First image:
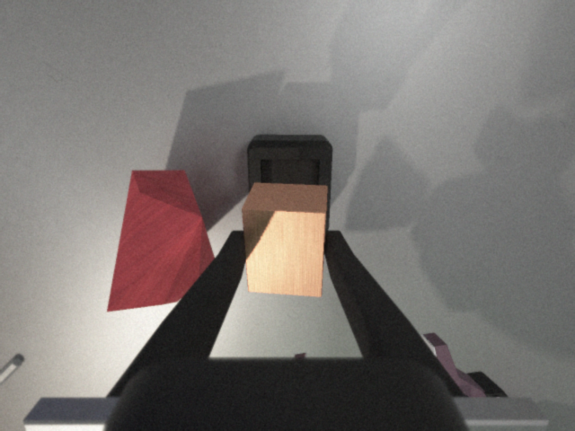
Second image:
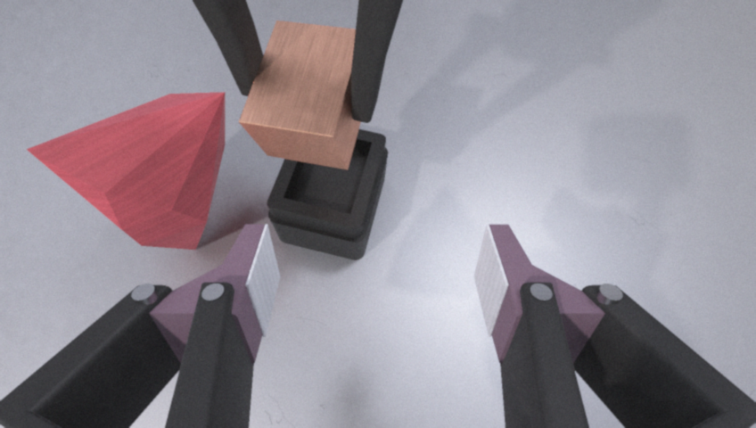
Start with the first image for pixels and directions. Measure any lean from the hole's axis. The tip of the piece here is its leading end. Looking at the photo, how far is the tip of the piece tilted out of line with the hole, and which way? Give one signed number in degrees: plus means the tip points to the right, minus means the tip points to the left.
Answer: 7°
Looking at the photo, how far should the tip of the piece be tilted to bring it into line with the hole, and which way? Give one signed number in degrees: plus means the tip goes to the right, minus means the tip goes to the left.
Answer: -7°
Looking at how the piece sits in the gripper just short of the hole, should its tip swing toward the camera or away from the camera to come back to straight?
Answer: Its tip should swing 9° away from the camera.
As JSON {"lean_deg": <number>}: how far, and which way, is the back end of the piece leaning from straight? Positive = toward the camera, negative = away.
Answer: {"lean_deg": -9}
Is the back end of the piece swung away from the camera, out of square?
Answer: Yes
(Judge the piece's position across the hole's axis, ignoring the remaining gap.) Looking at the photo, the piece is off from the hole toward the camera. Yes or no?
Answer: No
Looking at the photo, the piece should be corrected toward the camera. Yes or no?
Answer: Yes
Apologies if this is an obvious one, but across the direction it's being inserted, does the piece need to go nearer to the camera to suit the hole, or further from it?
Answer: nearer
